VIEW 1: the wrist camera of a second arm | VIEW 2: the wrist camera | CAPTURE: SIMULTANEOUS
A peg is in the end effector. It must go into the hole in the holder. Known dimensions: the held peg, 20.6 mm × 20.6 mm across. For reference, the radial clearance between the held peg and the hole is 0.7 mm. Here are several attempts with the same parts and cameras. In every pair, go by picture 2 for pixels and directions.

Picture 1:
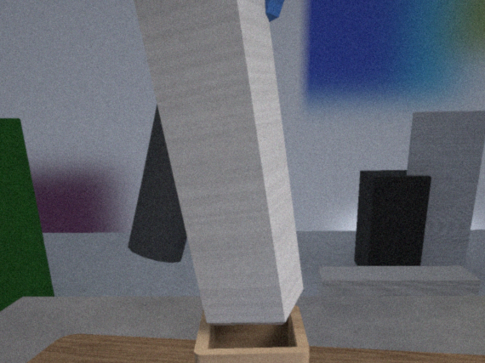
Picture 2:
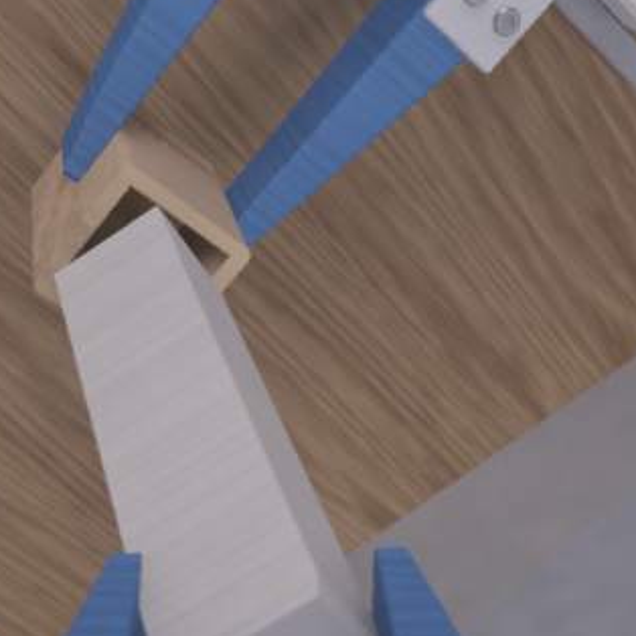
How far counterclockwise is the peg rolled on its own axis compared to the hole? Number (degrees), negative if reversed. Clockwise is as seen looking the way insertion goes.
-19

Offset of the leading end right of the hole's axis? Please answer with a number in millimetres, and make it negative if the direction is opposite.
-1

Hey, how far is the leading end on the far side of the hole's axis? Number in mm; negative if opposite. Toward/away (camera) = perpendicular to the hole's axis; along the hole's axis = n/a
-1

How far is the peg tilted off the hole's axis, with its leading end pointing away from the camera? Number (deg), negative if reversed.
-7

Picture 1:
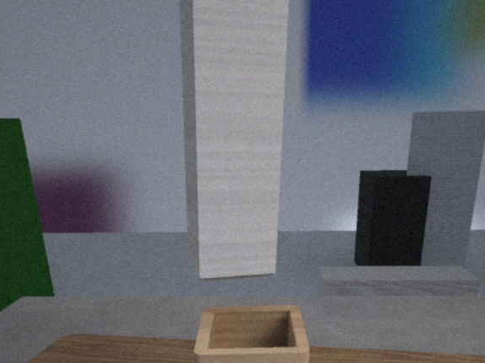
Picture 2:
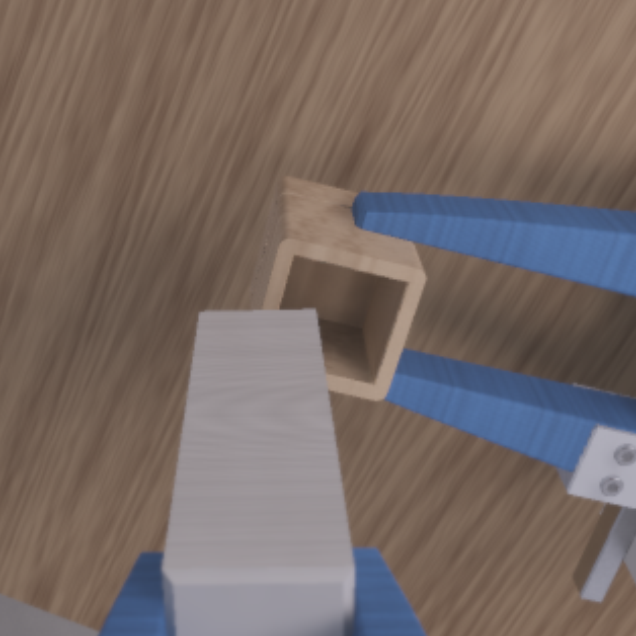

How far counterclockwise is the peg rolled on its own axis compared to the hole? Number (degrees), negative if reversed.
15

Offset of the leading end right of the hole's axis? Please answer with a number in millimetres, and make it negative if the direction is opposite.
-15

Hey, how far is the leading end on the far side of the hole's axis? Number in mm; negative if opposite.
1

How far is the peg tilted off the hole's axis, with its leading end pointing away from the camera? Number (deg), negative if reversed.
2
